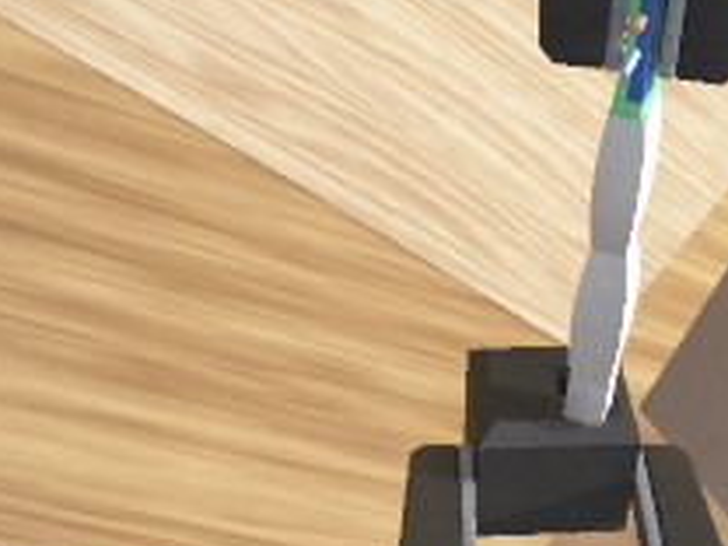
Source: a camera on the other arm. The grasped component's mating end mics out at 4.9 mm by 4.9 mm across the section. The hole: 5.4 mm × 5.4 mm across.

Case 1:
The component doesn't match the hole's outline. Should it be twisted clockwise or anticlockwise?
anticlockwise

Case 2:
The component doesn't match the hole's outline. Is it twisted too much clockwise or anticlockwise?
clockwise

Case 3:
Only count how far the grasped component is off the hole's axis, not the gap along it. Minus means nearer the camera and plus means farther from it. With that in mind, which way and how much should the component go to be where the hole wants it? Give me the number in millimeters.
+6.3 mm

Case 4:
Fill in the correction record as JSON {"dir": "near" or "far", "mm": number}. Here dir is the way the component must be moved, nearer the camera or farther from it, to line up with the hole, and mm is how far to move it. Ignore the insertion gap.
{"dir": "far", "mm": 6.3}

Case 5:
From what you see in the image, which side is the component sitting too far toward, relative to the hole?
The right
